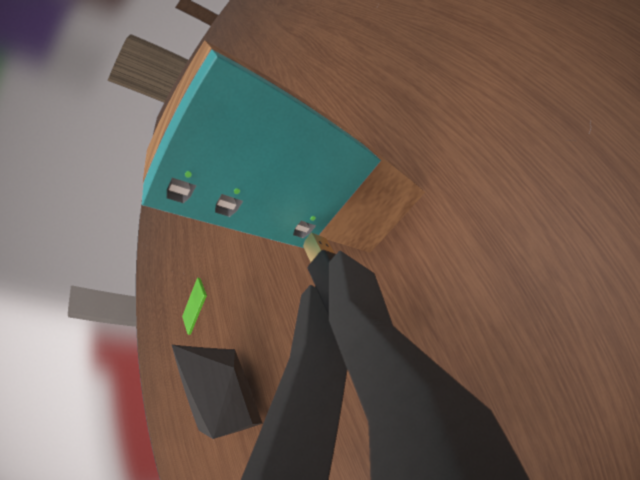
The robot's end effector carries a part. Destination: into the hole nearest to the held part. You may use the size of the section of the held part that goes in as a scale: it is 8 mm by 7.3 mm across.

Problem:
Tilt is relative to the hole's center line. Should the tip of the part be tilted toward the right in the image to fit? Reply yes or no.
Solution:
no

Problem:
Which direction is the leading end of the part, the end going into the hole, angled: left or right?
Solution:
right

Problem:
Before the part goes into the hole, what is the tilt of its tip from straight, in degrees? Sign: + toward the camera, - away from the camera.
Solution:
-7°

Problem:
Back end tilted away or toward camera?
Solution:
toward

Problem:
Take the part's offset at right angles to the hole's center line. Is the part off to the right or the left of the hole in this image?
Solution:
The right

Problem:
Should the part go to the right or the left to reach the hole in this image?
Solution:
The left

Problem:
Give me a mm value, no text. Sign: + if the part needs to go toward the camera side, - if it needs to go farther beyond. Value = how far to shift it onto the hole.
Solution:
3.2

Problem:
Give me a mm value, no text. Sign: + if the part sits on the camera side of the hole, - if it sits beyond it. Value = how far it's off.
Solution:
-3.2
